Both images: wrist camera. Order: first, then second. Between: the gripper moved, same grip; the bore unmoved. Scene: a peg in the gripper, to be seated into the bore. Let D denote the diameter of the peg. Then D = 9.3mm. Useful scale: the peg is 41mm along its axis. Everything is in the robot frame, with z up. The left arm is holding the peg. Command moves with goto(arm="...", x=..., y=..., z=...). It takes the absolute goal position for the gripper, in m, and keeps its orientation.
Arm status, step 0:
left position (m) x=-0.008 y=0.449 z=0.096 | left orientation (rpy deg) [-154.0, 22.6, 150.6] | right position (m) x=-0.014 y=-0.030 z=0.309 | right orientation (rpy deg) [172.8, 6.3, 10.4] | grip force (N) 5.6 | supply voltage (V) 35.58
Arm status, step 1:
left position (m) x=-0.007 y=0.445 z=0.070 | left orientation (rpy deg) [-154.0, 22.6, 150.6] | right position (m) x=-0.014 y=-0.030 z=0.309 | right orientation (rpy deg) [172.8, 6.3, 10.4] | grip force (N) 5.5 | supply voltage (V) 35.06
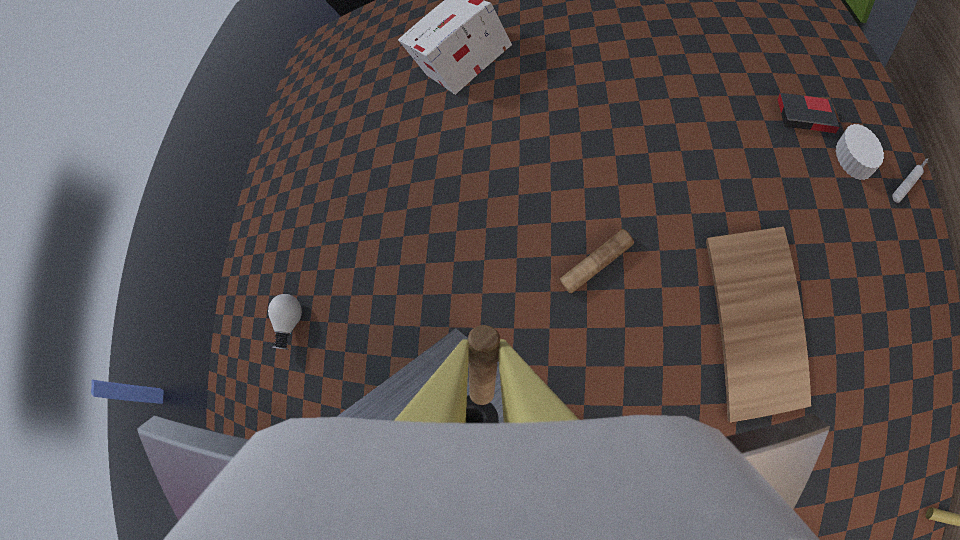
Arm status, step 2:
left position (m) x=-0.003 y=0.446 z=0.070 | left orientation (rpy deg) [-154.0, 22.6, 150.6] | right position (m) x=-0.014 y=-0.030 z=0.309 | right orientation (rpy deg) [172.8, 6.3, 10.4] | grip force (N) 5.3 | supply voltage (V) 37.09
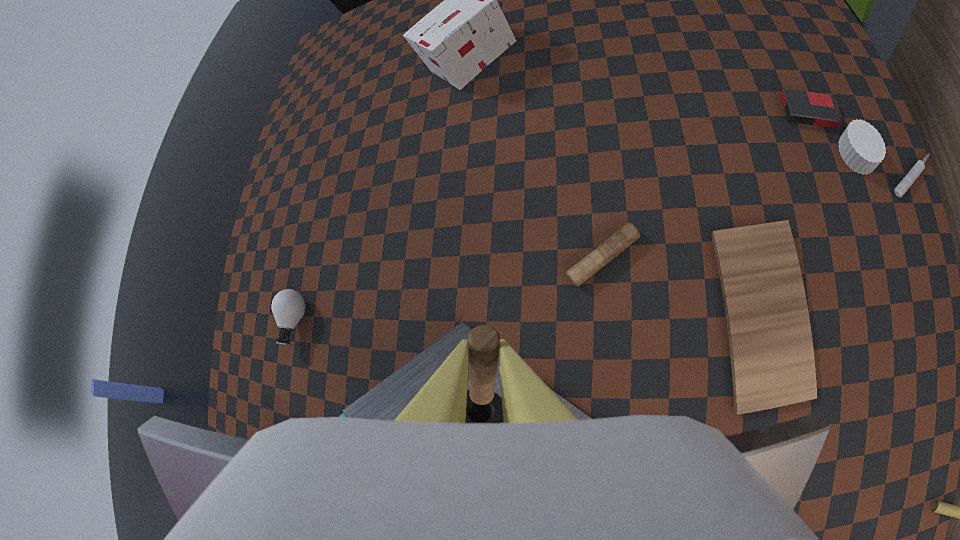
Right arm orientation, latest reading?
[172.8, 6.3, 10.4]
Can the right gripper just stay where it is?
goto(arm="right", x=-0.014, y=-0.030, z=0.309)
